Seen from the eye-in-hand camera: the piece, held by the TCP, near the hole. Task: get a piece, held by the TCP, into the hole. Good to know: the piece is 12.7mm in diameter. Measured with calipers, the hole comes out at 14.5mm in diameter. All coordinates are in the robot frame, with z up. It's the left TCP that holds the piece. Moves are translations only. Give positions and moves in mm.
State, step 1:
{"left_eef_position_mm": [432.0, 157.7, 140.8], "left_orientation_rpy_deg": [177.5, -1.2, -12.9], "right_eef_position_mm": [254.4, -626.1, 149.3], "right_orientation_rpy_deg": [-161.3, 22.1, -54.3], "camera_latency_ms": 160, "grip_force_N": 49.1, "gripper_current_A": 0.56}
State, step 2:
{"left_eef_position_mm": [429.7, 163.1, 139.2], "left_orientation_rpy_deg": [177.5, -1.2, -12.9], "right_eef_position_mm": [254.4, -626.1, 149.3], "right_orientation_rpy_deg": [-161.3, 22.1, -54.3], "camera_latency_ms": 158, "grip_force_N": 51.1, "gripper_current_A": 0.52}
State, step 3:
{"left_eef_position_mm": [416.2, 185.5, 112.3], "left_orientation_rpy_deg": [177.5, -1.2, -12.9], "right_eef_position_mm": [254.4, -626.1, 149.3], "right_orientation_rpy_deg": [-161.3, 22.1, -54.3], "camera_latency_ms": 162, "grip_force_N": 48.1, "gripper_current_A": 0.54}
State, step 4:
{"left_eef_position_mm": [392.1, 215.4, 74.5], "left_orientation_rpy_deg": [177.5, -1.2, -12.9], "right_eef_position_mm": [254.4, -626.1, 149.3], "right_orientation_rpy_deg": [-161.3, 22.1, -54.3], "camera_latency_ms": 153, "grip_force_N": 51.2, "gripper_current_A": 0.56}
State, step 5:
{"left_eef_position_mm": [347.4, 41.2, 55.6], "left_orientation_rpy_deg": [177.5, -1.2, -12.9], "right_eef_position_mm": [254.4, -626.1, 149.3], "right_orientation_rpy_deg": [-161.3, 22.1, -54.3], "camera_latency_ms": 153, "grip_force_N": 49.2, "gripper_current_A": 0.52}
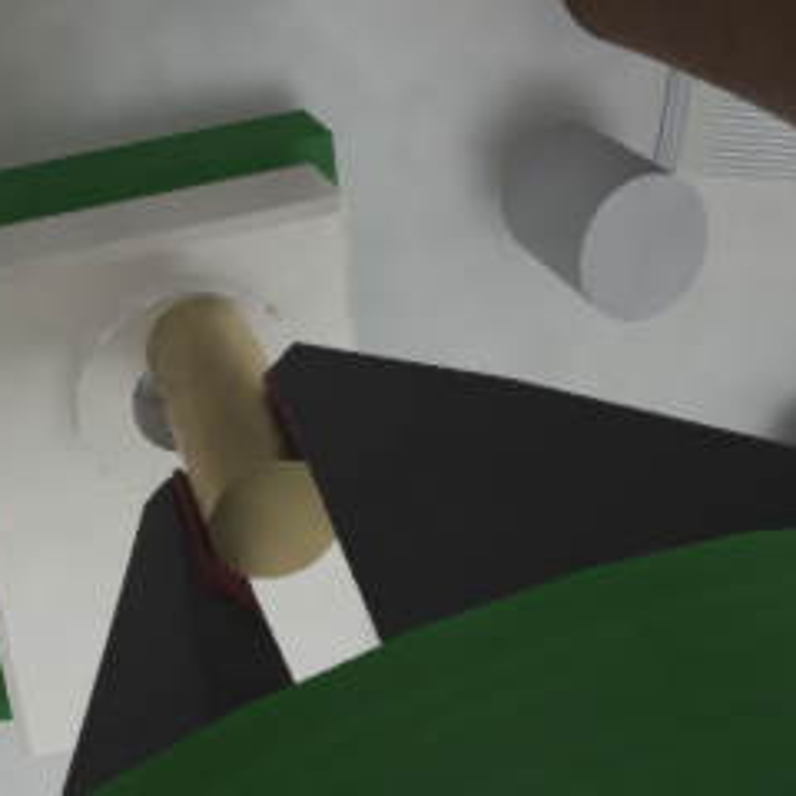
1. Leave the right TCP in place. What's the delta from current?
[0.0, 0.0, 0.0]
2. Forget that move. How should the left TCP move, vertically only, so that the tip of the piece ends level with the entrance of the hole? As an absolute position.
[347.4, 41.2, 55.1]
